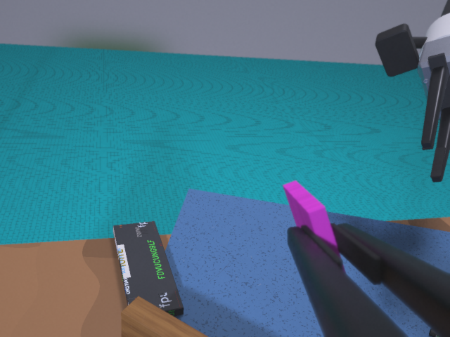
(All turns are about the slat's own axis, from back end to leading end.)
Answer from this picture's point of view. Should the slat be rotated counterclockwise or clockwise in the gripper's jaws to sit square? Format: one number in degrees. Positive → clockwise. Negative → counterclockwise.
17
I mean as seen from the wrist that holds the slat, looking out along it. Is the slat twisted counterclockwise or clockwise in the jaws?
counterclockwise
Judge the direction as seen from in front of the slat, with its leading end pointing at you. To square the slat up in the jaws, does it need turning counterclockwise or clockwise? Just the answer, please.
counterclockwise
